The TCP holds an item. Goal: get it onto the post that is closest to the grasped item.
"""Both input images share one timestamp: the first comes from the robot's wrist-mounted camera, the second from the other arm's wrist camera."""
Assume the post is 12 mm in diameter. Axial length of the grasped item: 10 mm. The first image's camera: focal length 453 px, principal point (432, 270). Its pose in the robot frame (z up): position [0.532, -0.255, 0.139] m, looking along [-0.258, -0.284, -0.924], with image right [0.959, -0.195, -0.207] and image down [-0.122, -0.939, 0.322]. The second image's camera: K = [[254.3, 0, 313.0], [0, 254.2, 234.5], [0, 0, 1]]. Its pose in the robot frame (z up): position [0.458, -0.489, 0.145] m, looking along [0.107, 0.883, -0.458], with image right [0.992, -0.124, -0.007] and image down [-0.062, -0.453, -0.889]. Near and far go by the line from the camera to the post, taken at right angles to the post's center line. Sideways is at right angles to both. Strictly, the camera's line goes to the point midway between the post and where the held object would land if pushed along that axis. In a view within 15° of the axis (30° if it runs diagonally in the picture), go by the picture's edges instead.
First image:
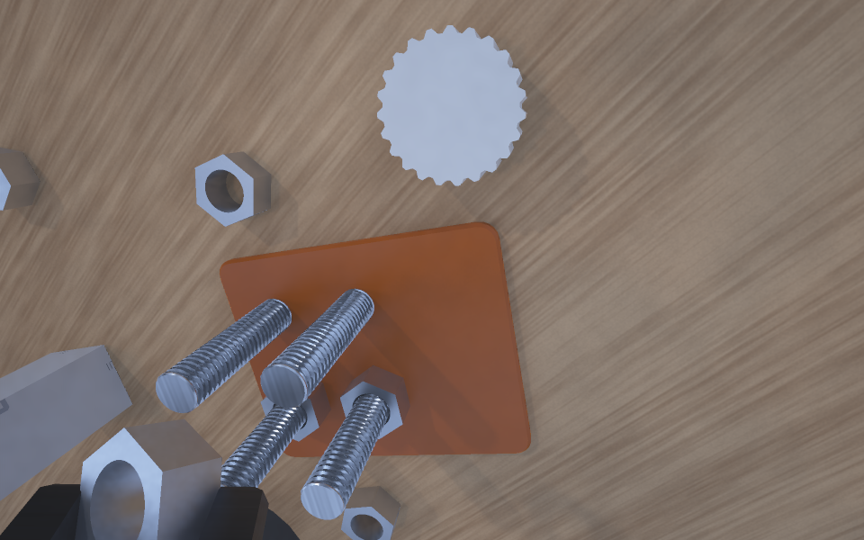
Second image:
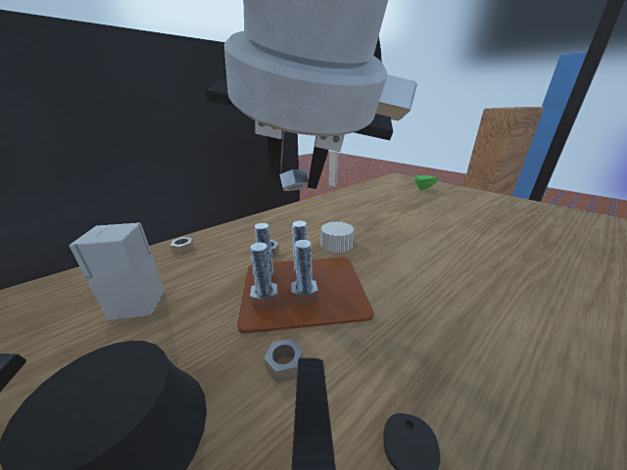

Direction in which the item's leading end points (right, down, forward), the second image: [0.23, 0.97, -0.02]
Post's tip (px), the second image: (299, 223)
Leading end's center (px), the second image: (295, 187)
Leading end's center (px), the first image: (180, 488)
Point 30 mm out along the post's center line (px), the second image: (298, 187)
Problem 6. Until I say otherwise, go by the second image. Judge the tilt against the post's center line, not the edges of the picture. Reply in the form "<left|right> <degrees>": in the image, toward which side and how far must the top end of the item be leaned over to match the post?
right 11
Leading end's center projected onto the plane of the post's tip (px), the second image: (297, 223)
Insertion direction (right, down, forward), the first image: [0.21, -0.32, 0.92]
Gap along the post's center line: 30.2 mm
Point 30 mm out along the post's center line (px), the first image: (190, 488)
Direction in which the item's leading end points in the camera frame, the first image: [0.43, 0.16, 0.89]
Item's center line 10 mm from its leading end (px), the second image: (292, 174)
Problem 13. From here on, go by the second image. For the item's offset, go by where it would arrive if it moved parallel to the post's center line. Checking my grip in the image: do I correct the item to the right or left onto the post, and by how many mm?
Right, 1.7 mm
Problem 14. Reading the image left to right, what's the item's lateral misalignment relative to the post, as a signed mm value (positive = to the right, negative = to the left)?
-1.7 mm
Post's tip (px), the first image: (282, 387)
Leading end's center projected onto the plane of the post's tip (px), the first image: (276, 386)
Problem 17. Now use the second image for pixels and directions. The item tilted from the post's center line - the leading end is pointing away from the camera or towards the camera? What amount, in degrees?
29 degrees towards
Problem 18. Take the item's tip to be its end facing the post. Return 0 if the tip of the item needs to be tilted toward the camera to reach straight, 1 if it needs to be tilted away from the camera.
1
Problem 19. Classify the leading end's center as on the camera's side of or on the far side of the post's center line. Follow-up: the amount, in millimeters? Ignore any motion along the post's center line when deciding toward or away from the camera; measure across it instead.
0.2 mm to the far side
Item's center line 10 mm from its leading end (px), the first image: (117, 506)
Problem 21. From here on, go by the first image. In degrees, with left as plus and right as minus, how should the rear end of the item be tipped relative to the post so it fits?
-29°
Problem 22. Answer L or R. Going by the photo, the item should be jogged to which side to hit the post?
R
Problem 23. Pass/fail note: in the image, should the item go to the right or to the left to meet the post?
To the right
